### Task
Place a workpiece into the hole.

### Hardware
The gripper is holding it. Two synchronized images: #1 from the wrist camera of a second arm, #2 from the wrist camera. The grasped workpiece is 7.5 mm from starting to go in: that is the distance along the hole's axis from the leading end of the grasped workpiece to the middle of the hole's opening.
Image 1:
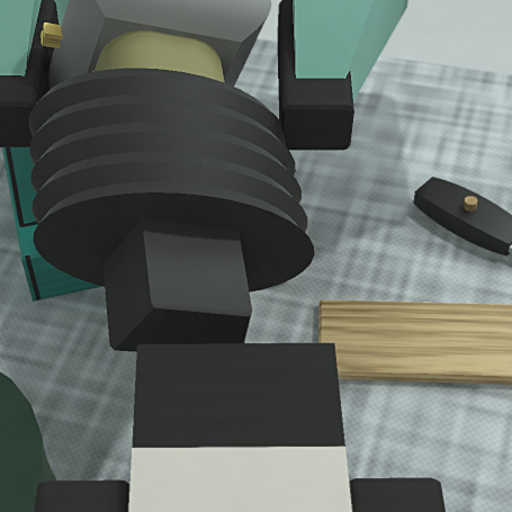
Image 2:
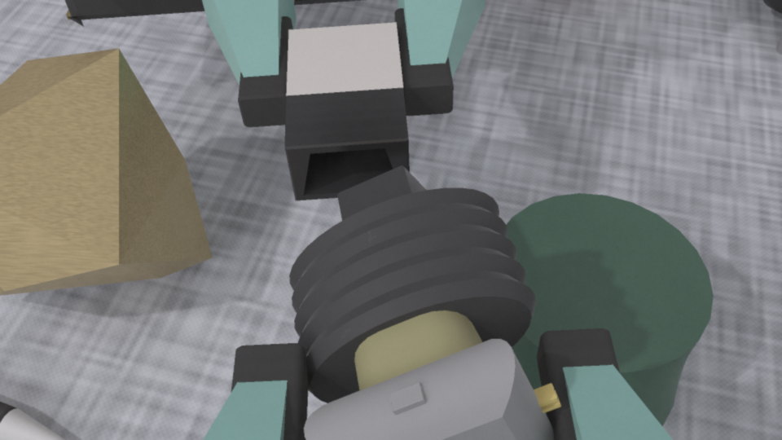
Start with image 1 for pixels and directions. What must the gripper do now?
Swing the workpiece's tail end 7 deg right and 7 deg away from the camera, pivoting on its tip. Twist it 19 deg clockwise, as seen from its tail end. Shift the workpiece 5.8 mm right. Then guide it straight in.
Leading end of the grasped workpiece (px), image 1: [190, 334]
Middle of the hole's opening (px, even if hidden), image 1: [235, 380]
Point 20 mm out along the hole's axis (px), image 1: [232, 265]
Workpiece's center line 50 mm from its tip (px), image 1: [154, 69]
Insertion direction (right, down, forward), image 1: [0.00, 0.75, -0.66]
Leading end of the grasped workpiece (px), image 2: [380, 197]
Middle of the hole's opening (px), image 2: [349, 172]
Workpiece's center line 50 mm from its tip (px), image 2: [435, 416]
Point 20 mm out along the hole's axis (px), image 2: [352, 250]
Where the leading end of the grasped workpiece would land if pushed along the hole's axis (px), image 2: [378, 169]
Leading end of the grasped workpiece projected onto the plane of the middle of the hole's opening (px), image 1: [189, 379]
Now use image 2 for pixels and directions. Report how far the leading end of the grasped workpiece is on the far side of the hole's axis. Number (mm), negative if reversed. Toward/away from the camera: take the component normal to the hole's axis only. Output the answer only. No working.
-0.4
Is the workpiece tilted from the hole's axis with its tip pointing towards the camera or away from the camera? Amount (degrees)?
Away, 7 deg
